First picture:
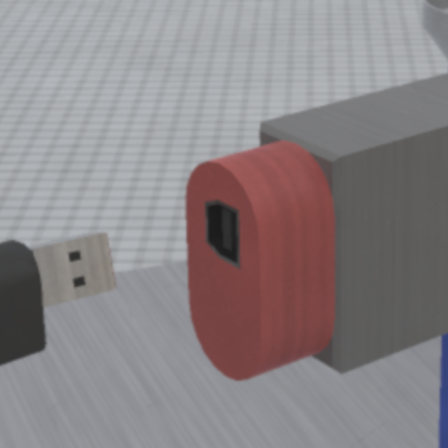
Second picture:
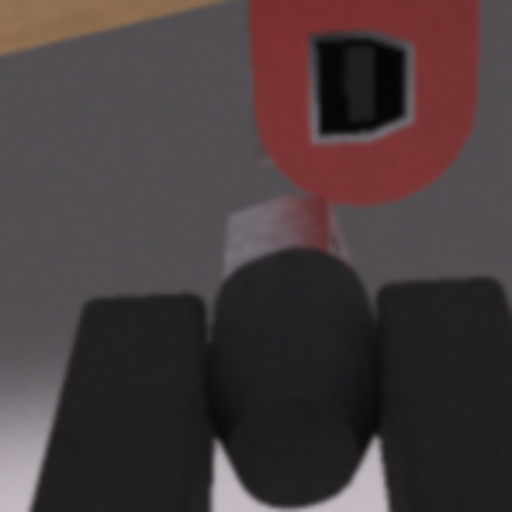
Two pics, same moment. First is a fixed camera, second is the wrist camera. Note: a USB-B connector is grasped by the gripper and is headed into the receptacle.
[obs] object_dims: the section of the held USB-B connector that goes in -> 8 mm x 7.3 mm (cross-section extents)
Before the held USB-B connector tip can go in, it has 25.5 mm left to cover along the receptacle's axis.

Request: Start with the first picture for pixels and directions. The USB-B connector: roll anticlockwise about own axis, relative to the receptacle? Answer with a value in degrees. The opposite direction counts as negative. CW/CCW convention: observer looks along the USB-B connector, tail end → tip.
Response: 18

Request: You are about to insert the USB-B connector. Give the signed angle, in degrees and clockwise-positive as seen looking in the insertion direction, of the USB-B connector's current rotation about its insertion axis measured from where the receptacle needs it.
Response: -18°
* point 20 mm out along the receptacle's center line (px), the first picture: (110, 265)
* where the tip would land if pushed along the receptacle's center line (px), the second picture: (289, 142)
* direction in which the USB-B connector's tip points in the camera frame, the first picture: [0.79, -0.17, 0.59]
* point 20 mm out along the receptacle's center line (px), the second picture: (374, 157)
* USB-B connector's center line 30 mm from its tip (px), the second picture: (293, 453)
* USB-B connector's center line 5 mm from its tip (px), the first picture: (68, 267)

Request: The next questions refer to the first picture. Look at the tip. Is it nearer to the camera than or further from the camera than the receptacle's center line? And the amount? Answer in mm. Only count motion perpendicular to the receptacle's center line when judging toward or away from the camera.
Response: nearer, 8 mm

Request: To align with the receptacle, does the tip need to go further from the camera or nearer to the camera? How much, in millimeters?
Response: further, 8 mm
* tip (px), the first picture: (99, 260)

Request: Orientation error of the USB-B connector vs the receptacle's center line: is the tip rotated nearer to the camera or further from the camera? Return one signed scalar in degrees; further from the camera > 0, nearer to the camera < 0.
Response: 2

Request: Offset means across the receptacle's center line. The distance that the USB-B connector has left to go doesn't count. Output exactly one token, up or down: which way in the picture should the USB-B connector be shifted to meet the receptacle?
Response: down

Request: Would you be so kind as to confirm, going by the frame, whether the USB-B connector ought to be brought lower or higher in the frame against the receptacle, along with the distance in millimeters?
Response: Lower, 1 mm
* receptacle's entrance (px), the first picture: (222, 230)
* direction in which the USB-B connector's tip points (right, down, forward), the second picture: [0.06, -0.55, 0.83]
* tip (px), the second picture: (293, 245)
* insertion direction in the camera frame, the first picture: [0.80, -0.22, 0.56]
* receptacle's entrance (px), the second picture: (361, 86)
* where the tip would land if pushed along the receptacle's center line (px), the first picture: (246, 215)
